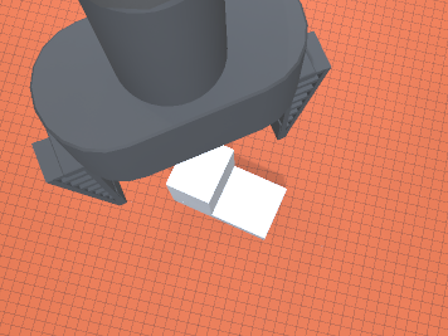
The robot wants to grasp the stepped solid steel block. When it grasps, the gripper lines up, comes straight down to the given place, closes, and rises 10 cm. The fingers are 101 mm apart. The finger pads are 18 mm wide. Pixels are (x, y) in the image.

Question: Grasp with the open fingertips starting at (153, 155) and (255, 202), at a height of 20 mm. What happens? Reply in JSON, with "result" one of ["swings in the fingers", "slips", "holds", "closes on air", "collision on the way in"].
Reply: {"result": "holds"}
